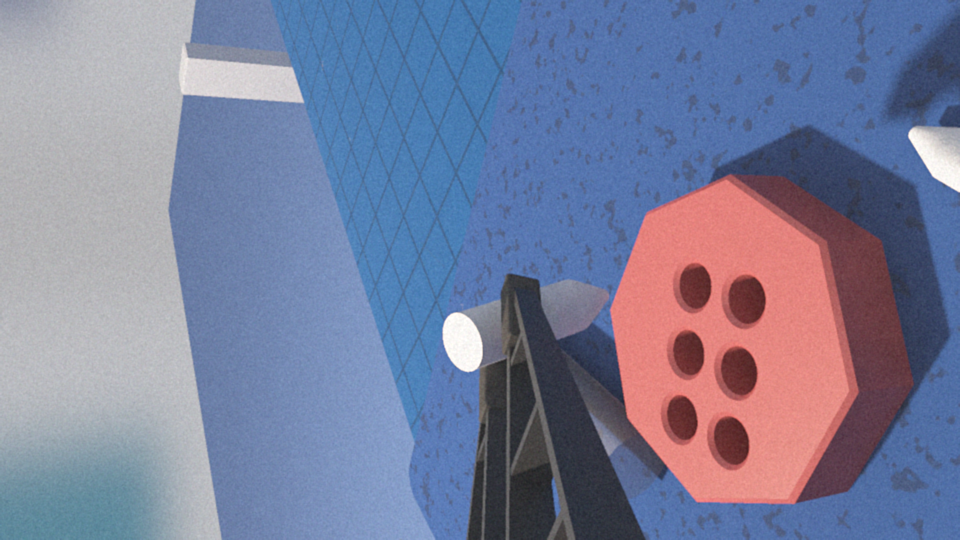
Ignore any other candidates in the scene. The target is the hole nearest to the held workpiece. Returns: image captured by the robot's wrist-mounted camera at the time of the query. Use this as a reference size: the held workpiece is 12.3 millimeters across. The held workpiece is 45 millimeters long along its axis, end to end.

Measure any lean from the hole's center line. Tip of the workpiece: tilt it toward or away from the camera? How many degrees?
Toward, 11°
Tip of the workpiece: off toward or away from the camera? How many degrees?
Away, 11°
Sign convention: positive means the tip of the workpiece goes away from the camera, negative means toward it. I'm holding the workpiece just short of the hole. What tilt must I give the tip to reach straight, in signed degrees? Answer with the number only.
-11
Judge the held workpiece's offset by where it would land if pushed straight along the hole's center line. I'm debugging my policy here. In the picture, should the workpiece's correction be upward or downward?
Downward
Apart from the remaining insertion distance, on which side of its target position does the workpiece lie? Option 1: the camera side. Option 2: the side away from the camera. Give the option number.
2
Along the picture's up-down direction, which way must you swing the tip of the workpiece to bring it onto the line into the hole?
Downward
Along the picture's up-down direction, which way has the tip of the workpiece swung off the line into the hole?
Upward
